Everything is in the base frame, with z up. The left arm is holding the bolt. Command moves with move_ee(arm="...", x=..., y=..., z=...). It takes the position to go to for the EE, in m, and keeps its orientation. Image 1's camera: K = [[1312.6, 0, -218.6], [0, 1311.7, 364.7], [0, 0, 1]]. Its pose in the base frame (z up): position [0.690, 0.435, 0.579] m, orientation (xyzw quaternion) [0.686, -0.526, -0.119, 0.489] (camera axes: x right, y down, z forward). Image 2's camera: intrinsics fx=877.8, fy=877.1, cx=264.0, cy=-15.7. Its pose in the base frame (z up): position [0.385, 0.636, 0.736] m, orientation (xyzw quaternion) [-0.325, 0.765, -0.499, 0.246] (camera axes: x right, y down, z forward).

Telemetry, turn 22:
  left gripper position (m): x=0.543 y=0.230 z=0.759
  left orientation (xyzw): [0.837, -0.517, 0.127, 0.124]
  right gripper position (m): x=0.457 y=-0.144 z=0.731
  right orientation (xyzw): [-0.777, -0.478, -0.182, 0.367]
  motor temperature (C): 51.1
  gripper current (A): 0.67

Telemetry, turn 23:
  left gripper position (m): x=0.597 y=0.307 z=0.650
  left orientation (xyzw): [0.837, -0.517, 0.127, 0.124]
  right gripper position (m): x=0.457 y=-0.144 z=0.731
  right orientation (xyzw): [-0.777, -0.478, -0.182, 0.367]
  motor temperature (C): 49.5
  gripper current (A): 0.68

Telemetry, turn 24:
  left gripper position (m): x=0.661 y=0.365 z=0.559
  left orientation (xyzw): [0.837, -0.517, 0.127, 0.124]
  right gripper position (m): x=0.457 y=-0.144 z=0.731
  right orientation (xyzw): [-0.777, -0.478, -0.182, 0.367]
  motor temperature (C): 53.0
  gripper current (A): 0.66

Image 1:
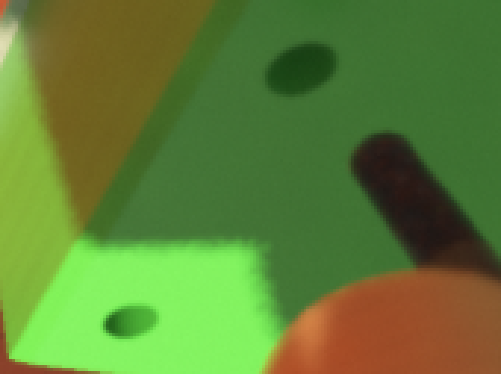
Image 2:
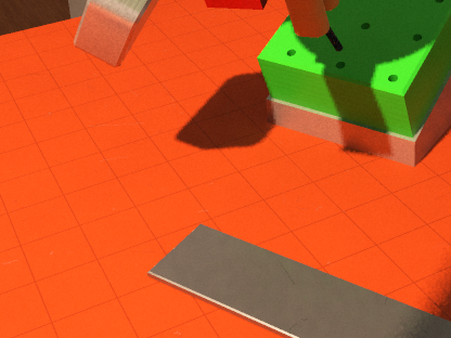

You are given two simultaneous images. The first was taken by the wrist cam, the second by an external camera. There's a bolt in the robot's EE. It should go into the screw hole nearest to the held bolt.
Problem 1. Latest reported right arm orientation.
[-0.777, -0.478, -0.182, 0.367]
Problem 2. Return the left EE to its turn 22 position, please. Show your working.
Now at x=0.661 y=0.365 z=0.559
Move by x=-0.118 y=-0.135 z=0.200
x: 0.661 - 0.118 = 0.543
y: 0.365 - 0.135 = 0.230
z: 0.559 + 0.200 = 0.759
Answer: move_ee(arm="left", x=0.543, y=0.230, z=0.759)
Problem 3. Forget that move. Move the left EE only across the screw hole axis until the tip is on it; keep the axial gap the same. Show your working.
Now at x=0.661 y=0.365 z=0.559
Move by x=-0.001 y=0.003 z=-0.001
x: 0.661 - 0.001 = 0.660
y: 0.365 + 0.003 = 0.368
z: 0.559 - 0.001 = 0.558
Answer: move_ee(arm="left", x=0.660, y=0.368, z=0.558)
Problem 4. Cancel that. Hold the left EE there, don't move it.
move_ee(arm="left", x=0.661, y=0.365, z=0.559)
